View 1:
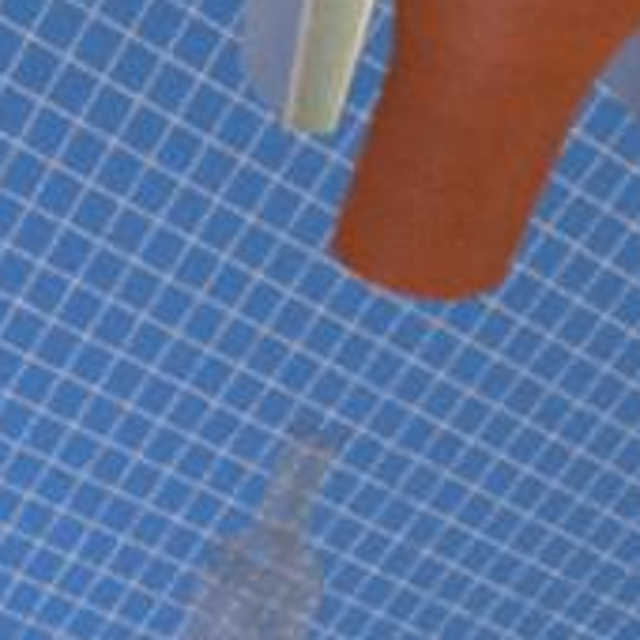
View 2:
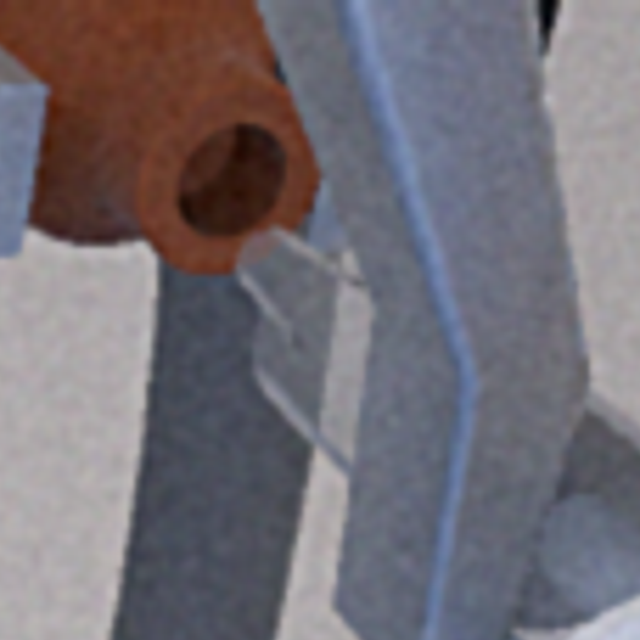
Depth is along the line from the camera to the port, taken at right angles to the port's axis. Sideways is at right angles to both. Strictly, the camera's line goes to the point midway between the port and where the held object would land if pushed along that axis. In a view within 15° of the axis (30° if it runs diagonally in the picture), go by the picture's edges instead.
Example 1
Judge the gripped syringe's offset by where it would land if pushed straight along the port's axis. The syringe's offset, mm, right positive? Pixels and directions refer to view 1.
-2.7 mm
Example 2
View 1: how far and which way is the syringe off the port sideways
2.7 mm left
